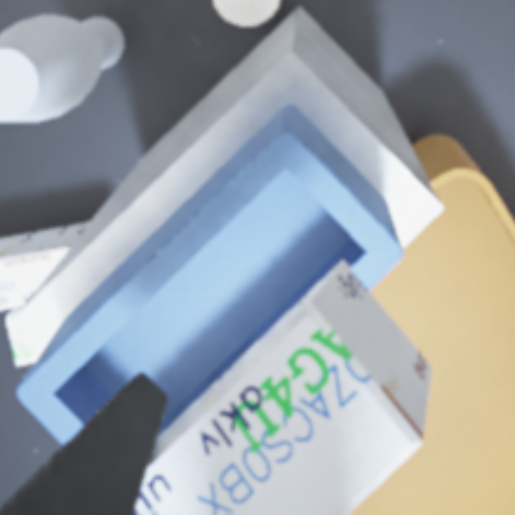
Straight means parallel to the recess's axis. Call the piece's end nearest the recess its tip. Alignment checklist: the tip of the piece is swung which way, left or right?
right
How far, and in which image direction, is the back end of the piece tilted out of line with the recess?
14° to the left
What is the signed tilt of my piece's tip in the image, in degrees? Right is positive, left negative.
14°
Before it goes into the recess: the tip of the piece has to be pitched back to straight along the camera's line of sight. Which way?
Toward the lens
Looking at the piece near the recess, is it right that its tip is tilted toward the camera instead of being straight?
No
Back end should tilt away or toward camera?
away
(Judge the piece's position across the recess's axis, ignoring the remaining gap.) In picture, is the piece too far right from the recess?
Yes
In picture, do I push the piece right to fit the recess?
No
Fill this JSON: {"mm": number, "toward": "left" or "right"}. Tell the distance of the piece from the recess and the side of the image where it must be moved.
{"mm": 8.9, "toward": "left"}
